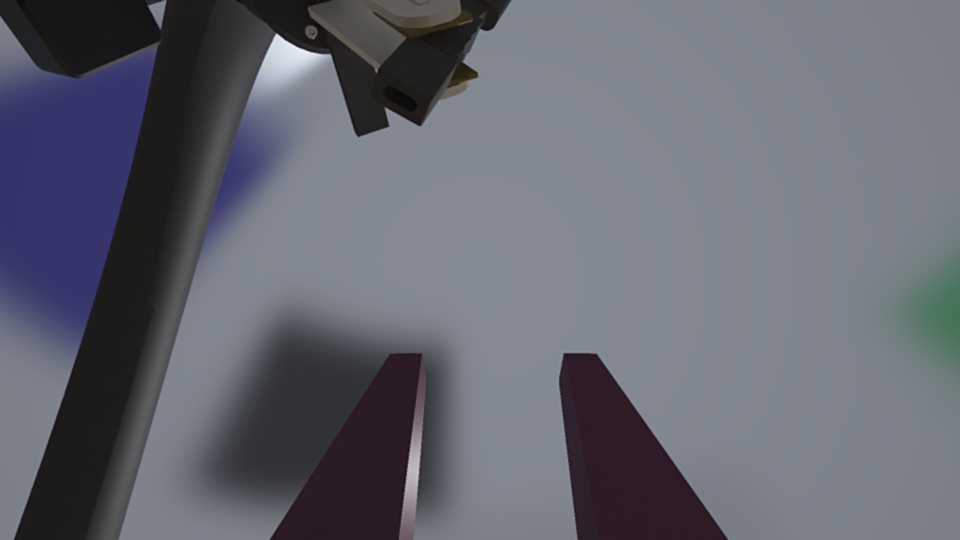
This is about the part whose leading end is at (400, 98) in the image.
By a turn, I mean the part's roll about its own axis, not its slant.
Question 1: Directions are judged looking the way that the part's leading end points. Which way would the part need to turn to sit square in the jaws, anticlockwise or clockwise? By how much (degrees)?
31° clockwise
